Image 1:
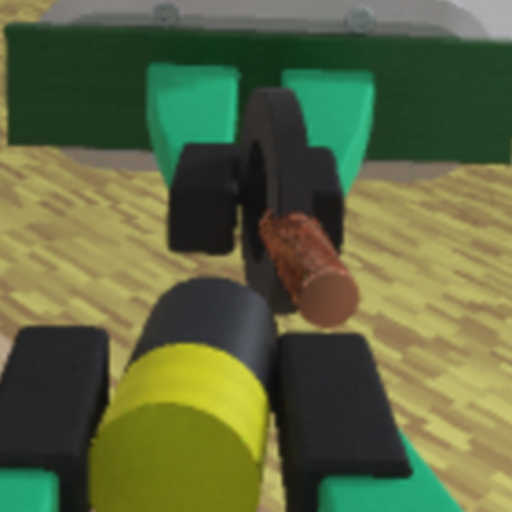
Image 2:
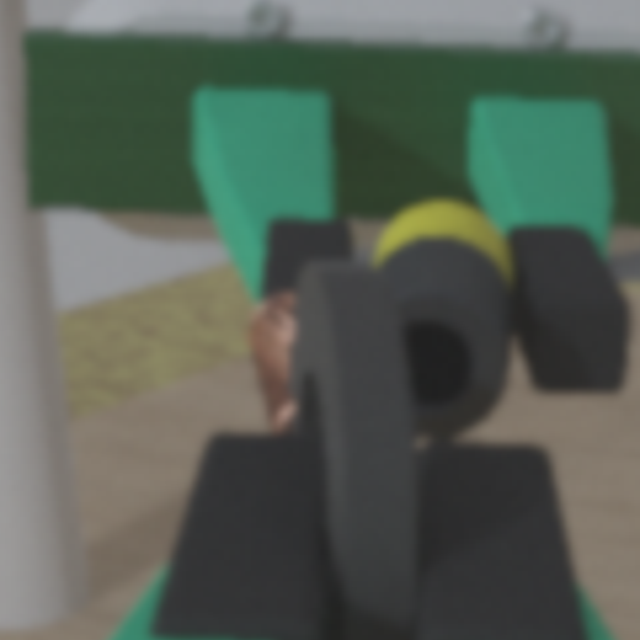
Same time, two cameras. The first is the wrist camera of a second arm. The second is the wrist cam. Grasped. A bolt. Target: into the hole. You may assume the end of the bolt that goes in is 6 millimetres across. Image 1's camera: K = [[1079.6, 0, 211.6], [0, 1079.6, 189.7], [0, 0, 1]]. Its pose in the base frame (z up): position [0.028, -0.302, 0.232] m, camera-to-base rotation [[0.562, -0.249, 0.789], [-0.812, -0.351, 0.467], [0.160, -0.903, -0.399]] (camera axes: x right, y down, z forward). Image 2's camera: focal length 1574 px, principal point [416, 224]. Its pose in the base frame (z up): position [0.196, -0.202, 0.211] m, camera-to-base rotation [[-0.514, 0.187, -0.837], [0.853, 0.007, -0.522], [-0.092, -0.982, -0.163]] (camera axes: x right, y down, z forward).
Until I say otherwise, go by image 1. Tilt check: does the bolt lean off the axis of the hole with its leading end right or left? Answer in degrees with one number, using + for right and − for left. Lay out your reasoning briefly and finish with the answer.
Leading end at [329, 300]
30 mm back along its center line: [268, 195]
If it were straight, that would be at [332, 202]
The difference has a component of 64.0 px left
At about 8.65 px/mm, that's 64.0 / 8.65 = 7.4 mm
Its back end leans asin(7.4 / 30) = 14° that way, so its leading end points right
Final answer: 14
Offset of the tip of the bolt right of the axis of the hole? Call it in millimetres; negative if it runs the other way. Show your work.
Leading end at [329, 300], hole at [212, 338]
Gap along the axis ≈ 3.0 mm
Pushed straight in, it lands at [328, 313]
Its miss has a component of 110.5 px right
Scale that way ≈ 11.41 px/mm
Offset = 110.5 / 11.41 = 9.7 mm
Final answer: 9.7
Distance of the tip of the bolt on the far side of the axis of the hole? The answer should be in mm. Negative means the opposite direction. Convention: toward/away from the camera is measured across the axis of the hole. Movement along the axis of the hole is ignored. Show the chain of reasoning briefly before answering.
Image 1: leading end at [329, 300], hole at [212, 338]
Image 2: leading end at [288, 331], hole at [428, 367]
Let g be the gap along the axis, d the offset away from image 1's camera, and s the offset to the right in image 1
s ≈ 9.7 mm
In image 1 it looks 6.1 mm out along the axis: 0.42 g - 0.9 d + 0.11 s = 6.1
In image 2 it looks -1.0 mm out along the axis: 0.37 g + 0.91 d + 0.18 s = -1.0
Solving: g = 2.9 mm, d = -4.2 mm
Final answer: -4.2
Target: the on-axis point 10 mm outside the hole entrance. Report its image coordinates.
[224, 296]
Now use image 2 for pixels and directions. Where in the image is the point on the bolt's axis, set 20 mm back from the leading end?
[324, 441]
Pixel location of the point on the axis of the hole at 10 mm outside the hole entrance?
[420, 421]
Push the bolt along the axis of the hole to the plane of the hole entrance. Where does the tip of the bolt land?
[293, 318]
